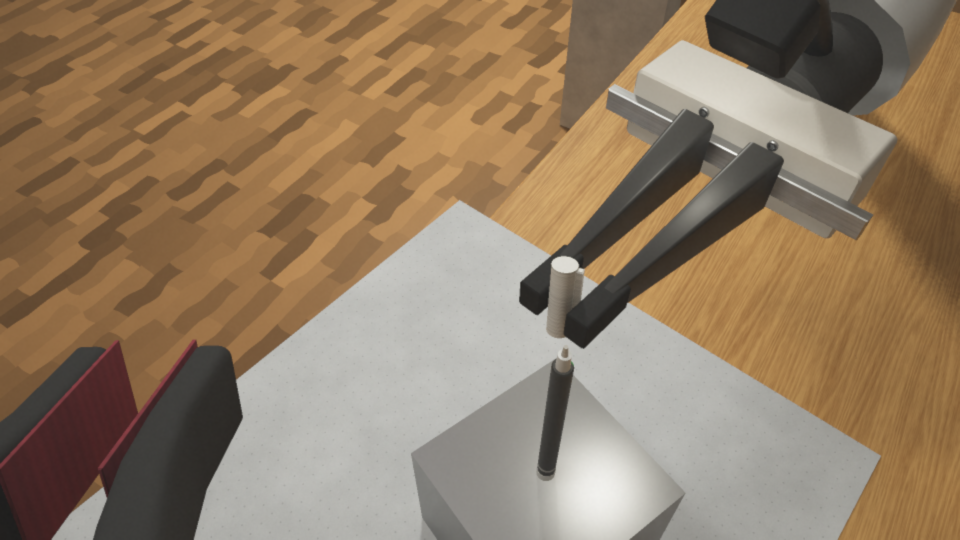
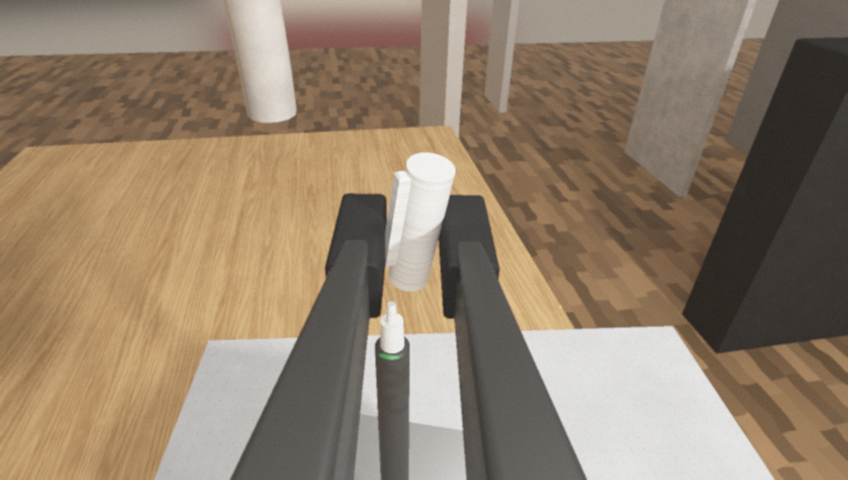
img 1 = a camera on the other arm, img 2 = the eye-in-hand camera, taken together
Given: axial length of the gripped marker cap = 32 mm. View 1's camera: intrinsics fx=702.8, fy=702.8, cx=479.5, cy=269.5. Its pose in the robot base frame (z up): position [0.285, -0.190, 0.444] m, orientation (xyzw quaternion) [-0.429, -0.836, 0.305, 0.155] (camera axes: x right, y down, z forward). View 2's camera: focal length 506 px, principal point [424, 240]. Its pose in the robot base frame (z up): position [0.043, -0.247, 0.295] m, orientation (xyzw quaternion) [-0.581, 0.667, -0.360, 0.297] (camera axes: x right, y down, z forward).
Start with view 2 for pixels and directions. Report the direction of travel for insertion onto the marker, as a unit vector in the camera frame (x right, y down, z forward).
[-0.02, 0.83, 0.56]

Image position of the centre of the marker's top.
[391, 303]

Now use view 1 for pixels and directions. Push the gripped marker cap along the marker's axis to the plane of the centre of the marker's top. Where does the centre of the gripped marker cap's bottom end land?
[556, 342]

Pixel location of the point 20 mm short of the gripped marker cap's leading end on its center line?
[562, 290]

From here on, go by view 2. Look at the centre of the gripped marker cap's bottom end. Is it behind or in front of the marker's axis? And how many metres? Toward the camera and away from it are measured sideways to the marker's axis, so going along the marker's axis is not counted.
behind, 0.0006 m

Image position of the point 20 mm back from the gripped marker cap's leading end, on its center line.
[421, 214]

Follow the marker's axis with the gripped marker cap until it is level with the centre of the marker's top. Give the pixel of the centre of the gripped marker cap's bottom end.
[408, 302]

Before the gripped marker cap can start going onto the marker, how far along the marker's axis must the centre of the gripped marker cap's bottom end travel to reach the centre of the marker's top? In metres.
0.0081 m

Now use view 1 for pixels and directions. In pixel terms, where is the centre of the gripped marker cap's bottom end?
[558, 330]

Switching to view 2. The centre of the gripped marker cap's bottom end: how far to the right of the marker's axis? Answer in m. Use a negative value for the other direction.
+0.0041

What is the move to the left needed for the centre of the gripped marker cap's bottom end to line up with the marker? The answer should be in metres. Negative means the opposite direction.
+0.0041

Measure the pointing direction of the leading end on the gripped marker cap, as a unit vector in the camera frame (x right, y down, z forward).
[-0.16, 0.72, 0.68]

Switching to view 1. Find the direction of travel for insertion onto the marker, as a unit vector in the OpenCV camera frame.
[0.00, 0.64, 0.77]

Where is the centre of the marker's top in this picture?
[566, 346]

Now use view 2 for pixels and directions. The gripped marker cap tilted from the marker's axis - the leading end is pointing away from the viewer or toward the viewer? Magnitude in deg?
away, 9 degrees

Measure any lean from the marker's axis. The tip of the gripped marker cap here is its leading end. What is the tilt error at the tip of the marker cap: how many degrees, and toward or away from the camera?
9° away from the camera

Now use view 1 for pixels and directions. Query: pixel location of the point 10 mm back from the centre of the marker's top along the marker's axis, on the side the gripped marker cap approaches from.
[568, 332]

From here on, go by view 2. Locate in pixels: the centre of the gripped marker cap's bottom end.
[408, 276]

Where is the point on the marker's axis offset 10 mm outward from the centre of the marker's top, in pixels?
[390, 272]
